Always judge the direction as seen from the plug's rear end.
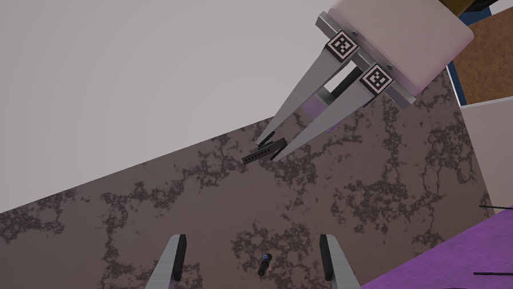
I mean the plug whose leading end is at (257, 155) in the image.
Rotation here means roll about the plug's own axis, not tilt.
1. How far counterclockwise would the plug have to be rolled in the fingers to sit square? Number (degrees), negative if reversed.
-19.9

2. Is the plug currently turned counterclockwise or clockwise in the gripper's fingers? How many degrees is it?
counterclockwise, 19.9°
